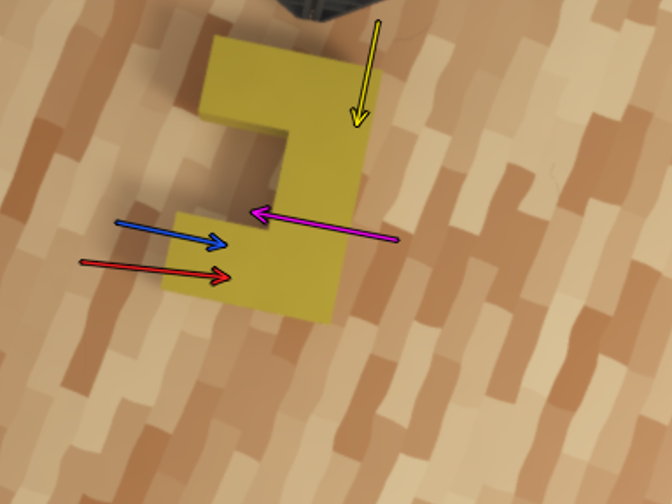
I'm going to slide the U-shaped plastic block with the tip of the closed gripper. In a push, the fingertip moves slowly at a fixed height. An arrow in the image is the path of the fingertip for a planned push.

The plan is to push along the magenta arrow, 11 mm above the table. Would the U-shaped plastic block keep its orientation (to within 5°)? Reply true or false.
false
